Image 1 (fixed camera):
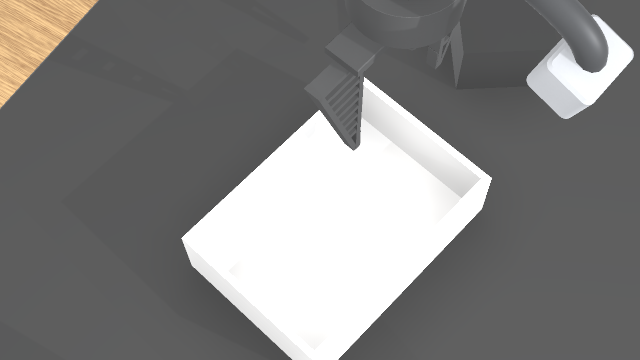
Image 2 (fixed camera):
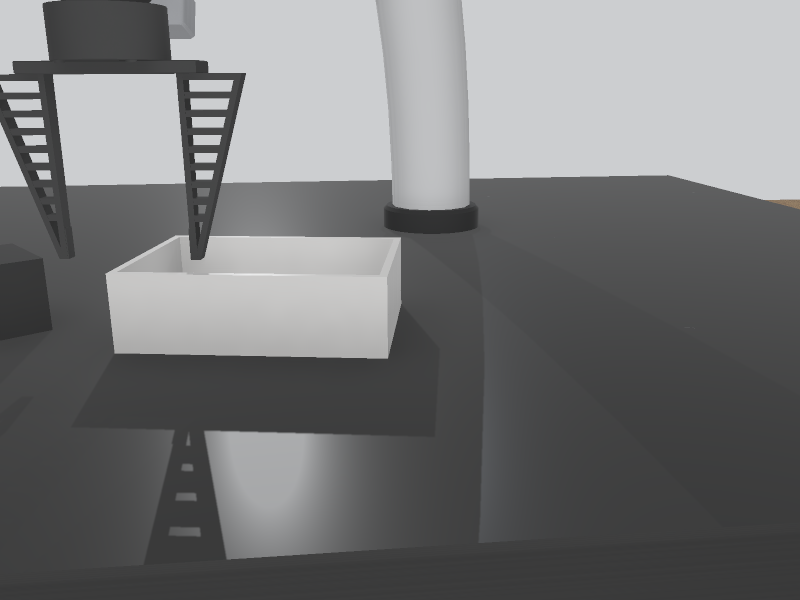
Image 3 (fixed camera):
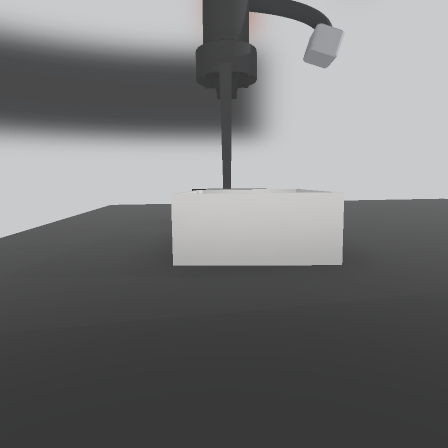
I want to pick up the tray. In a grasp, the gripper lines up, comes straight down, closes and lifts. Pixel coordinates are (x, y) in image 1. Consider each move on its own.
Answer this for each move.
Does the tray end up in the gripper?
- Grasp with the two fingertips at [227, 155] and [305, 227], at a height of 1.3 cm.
Yes.
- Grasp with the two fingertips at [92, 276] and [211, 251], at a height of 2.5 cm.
Yes.
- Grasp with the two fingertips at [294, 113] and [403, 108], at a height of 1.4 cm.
No.
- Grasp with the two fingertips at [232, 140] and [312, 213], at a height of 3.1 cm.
Yes.
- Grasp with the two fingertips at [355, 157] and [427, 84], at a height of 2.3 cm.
Yes.
